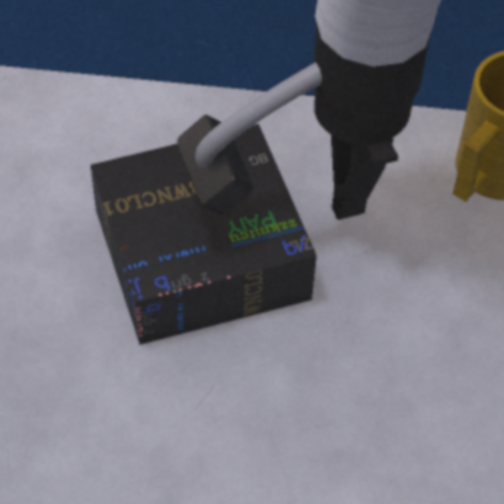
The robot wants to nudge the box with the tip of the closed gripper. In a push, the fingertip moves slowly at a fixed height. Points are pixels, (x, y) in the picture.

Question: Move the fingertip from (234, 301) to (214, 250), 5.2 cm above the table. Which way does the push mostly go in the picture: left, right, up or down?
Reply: up

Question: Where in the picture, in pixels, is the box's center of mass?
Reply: (200, 232)

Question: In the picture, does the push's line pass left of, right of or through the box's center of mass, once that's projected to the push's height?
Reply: Through it

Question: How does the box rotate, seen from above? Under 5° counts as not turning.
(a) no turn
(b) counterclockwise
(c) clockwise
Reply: a
